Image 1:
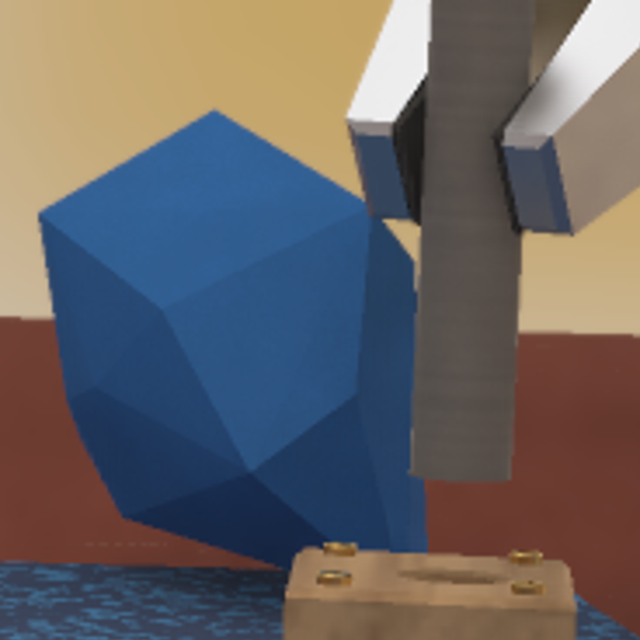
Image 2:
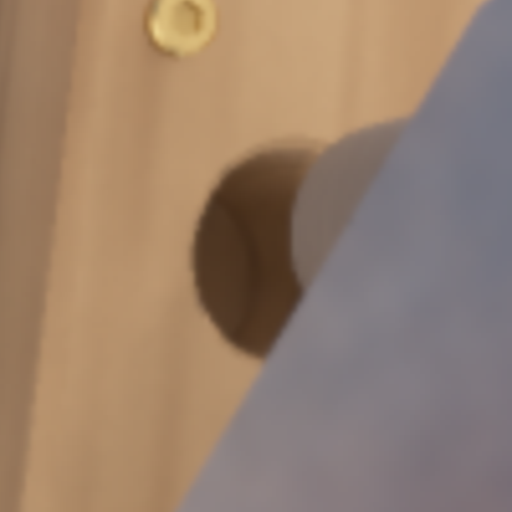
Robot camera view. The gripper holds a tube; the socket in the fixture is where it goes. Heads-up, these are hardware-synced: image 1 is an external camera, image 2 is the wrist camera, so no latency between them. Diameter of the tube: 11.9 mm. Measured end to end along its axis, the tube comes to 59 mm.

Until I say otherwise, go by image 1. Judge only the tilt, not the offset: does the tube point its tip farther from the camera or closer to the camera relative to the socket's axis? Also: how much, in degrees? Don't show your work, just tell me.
0.1° closer
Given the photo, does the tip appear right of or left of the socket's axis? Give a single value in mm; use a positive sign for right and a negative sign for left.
0.2
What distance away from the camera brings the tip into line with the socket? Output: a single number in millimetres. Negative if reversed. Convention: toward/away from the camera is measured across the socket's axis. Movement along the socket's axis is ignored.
0.0
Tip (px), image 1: [460, 476]
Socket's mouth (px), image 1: [453, 576]
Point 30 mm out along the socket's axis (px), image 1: [466, 320]
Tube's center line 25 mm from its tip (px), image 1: [470, 262]
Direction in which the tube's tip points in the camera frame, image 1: [-0.05, 0.98, 0.19]
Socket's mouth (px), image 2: [295, 253]
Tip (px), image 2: [390, 233]
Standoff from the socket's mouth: 11.8 mm
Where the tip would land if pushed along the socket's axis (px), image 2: [293, 253]
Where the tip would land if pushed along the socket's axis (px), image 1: [455, 576]
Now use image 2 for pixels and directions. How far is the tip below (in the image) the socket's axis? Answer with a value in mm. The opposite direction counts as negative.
0.0
